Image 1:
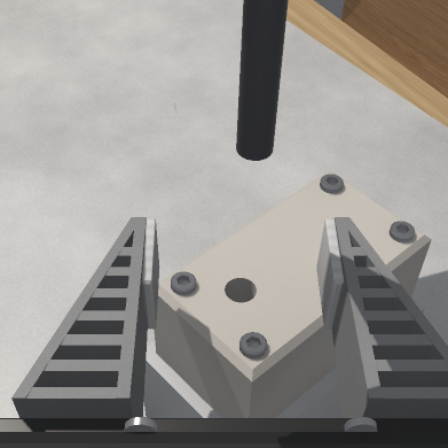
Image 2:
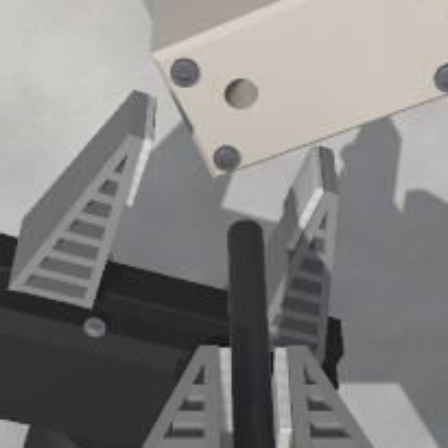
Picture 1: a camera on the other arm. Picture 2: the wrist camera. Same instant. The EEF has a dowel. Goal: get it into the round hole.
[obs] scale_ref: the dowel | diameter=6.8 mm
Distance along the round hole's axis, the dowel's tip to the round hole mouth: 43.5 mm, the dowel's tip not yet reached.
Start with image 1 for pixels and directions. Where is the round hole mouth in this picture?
[240, 290]
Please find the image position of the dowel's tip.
[254, 148]
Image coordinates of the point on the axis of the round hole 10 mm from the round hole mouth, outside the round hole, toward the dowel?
[242, 261]
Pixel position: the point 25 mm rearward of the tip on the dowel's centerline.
[264, 23]
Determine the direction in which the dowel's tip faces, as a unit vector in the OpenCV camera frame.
[-0.01, 0.64, 0.77]
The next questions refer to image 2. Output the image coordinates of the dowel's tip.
[245, 233]
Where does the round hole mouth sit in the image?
[241, 94]
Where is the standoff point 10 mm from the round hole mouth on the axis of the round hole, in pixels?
[242, 120]
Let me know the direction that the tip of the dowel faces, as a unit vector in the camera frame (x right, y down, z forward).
[0.00, -0.78, 0.63]
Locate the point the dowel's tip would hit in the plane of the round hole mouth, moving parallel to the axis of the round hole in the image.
[240, 104]
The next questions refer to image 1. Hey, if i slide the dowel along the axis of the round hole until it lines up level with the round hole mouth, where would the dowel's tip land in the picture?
[244, 298]
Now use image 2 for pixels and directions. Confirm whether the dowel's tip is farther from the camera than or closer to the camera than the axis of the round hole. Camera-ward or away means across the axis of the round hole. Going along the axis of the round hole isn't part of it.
farther
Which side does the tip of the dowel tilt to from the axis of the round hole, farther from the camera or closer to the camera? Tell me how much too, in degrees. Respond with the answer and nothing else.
closer, 1 degree
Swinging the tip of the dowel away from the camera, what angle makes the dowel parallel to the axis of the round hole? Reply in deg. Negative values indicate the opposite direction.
1
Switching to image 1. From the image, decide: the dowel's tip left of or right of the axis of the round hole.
right
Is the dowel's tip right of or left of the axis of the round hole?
right
